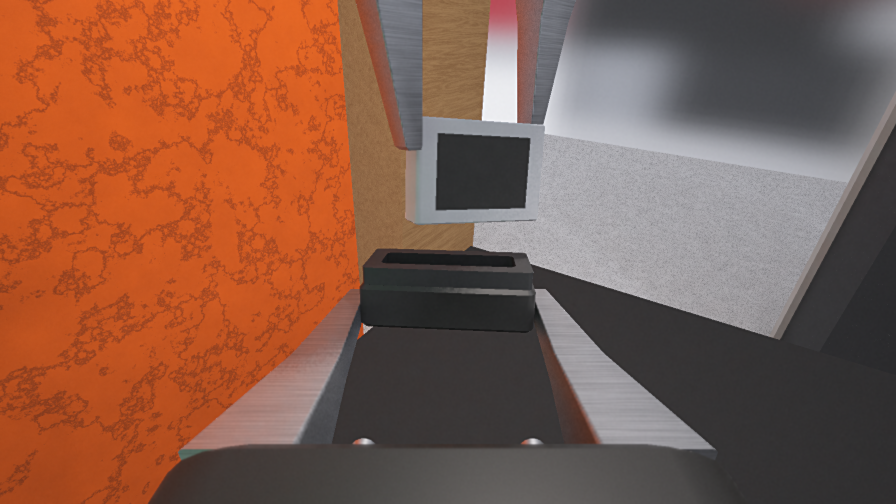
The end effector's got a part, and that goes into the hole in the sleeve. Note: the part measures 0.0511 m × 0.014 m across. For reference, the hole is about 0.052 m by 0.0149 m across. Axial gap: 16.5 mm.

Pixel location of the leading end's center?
[473, 219]

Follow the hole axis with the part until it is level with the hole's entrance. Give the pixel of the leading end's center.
[471, 260]

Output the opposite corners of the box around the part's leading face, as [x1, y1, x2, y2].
[405, 215, 537, 225]

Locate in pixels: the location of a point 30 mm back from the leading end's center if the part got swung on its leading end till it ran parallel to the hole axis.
[475, 138]

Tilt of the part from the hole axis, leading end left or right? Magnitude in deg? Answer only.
Left, 1 degree

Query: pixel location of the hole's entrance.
[448, 259]

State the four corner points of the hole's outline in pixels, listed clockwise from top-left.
[388, 252], [513, 256], [516, 267], [380, 263]

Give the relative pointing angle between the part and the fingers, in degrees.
6 degrees

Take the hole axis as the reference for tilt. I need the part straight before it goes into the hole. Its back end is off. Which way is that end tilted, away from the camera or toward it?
Away from the camera.

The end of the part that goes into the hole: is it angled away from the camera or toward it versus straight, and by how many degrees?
Toward the camera, 3°

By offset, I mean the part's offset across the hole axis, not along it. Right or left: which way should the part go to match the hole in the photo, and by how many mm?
Left, 9.1 mm

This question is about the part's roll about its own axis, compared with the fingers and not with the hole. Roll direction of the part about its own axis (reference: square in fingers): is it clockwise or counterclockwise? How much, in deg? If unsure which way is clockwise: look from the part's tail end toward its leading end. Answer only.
Clockwise, 15 degrees

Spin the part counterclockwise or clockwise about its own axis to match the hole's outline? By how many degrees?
Clockwise, 27 degrees

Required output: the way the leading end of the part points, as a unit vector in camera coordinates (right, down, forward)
[-0.03, 0.97, 0.23]

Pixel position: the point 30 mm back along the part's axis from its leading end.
[477, 139]
